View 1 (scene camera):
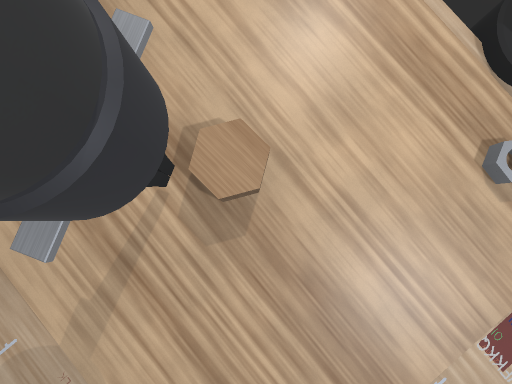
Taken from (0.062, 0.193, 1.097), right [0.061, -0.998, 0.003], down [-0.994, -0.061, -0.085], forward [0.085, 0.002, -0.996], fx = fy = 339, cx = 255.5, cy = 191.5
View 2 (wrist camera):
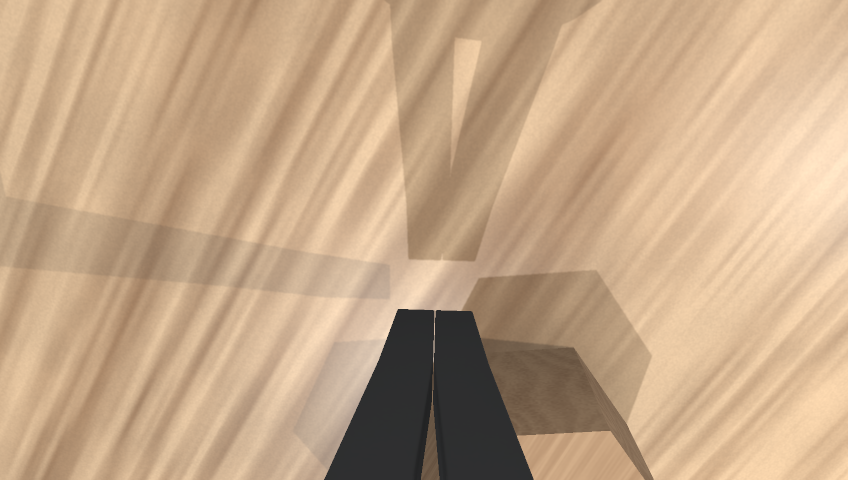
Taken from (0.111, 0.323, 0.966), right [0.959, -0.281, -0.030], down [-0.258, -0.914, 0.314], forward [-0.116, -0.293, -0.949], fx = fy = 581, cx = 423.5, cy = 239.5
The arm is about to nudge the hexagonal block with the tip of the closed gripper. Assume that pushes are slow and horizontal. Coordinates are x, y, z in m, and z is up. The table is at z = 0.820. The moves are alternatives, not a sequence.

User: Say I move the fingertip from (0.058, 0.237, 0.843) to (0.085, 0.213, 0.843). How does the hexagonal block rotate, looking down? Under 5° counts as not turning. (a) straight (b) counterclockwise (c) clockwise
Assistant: b

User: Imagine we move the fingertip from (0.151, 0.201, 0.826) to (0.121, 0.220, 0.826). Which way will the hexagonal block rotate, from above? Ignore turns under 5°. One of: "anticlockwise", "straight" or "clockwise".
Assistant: anticlockwise

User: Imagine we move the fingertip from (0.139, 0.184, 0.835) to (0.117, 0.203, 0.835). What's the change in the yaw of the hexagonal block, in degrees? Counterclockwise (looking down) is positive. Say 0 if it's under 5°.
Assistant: 0

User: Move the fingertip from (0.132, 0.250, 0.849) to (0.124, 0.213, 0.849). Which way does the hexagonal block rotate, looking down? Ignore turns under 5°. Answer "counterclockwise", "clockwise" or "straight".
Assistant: clockwise

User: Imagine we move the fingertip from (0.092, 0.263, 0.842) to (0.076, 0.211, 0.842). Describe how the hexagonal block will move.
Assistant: It slides, and turns counterclockwise by about 45° (seen from above).

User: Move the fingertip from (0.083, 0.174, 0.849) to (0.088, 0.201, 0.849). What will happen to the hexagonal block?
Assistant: It slides, and turns clockwise by about 10° (seen from above).
